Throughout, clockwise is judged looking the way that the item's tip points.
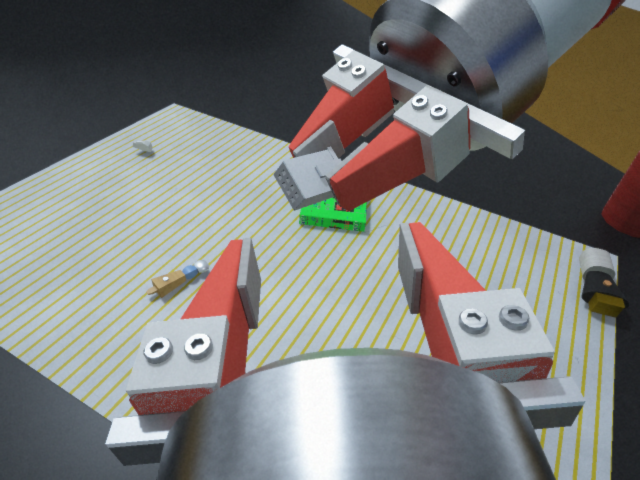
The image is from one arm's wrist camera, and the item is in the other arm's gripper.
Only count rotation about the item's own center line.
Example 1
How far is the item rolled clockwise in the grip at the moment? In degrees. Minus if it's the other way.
-31

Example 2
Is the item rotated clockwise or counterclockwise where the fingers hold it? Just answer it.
counterclockwise
